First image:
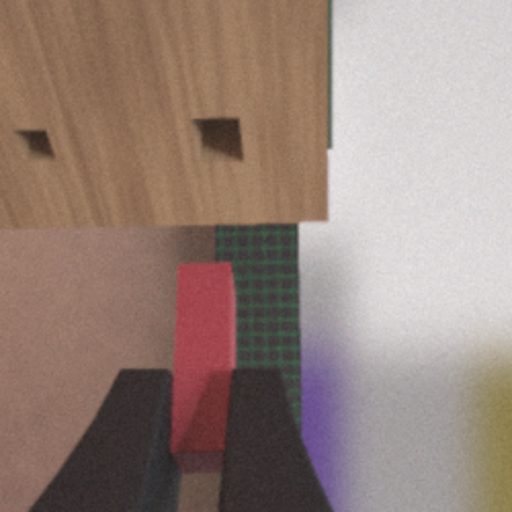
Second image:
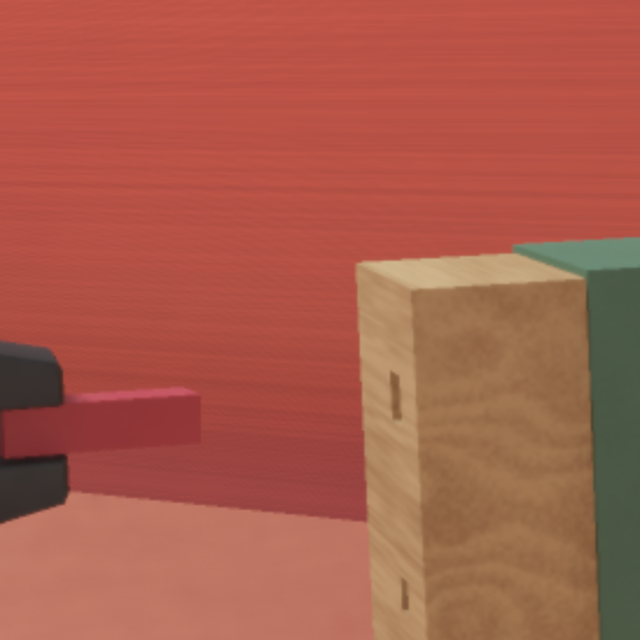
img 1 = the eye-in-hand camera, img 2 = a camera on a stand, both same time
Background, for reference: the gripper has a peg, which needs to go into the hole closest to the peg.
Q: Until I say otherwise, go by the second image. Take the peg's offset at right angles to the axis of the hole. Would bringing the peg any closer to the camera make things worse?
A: Yes
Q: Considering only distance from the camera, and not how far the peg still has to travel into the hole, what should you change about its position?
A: Move it farther from the camera
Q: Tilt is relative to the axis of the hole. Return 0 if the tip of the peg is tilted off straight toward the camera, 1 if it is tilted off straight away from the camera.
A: 1
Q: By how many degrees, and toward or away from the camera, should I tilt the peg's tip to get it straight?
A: 13 degrees, toward the camera.
